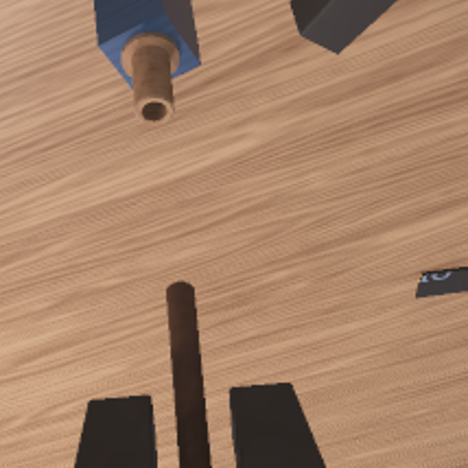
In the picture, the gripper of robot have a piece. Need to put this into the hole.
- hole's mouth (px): (154, 111)
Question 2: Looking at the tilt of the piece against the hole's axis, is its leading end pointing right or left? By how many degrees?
0 degrees
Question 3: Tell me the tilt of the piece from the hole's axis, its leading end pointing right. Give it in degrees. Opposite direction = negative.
0
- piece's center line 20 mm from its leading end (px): (189, 394)
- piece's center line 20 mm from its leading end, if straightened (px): (189, 394)
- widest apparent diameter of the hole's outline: 25 px
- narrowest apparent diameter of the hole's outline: 19 px
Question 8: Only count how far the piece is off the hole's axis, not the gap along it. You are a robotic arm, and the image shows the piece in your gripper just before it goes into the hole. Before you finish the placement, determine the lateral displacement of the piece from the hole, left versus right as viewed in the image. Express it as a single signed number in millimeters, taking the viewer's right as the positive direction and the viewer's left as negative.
+2 mm
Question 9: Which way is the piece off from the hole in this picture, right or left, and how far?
Right, 2 mm
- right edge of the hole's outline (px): (167, 110)
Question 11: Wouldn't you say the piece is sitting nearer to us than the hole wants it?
Yes
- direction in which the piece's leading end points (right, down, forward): [-0.08, -0.81, 0.57]
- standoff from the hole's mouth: 46 mm
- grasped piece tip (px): (179, 286)
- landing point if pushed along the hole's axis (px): (163, 92)
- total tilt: 0 degrees
